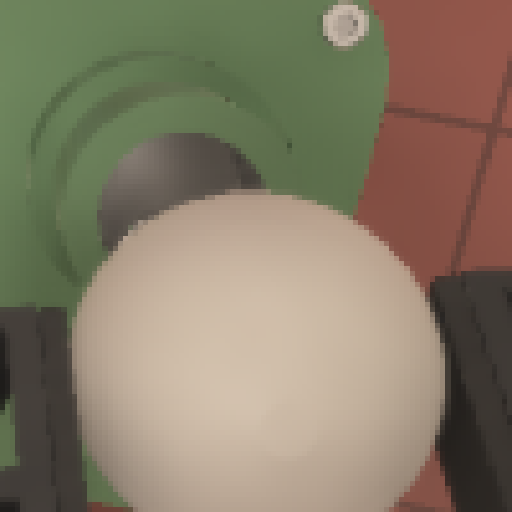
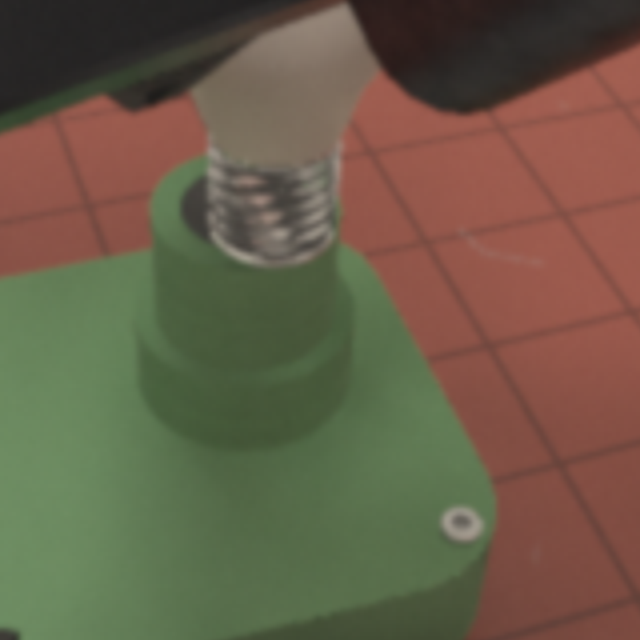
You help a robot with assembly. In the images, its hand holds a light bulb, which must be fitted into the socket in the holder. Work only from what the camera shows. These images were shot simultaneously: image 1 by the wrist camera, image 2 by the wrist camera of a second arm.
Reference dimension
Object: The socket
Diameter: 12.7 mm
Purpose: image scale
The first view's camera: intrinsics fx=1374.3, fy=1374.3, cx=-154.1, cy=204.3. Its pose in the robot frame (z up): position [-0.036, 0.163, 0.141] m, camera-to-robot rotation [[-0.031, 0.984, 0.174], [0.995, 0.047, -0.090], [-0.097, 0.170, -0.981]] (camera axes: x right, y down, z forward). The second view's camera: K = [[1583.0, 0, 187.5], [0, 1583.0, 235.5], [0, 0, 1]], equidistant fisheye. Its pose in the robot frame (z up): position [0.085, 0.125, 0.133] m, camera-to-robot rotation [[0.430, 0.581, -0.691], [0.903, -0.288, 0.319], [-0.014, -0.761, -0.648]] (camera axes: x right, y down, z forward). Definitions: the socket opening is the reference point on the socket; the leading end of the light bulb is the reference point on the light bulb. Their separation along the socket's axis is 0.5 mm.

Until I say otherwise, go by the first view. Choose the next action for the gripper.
Move the light bulb 4.5 mm up in the image. Then slide it straight in.
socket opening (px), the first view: (183,215)
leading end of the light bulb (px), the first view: (186,275)
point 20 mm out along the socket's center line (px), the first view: (230,273)
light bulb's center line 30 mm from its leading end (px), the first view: (267,397)
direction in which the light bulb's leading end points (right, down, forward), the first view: [0.10, -0.17, 0.98]
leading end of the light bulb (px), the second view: (272,229)
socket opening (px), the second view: (245,206)
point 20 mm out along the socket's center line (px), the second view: (247,29)
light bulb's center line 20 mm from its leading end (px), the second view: (277,49)
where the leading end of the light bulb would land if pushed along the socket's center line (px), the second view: (272,232)
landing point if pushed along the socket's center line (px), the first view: (185,274)
